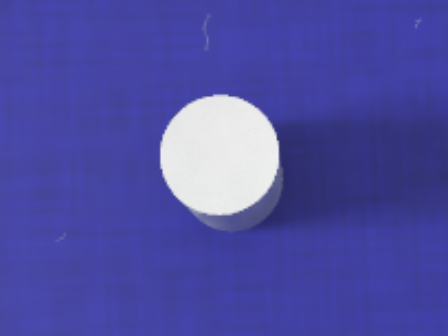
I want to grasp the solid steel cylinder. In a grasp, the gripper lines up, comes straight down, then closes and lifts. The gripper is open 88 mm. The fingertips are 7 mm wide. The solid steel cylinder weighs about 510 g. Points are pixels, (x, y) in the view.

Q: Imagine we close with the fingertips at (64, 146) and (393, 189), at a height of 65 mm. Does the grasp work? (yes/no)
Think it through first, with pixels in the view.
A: Way in: clear.
The fingers overlap it by 29 mm from their tips.
Width at the pads: 30 mm
Once gripped, the pads press on it head-on.
Weight: about 510 g
Center of mass: (226, 168), 1 mm horizontally from the middle of where it's gripped
The pads can hold that.
Answer: yes
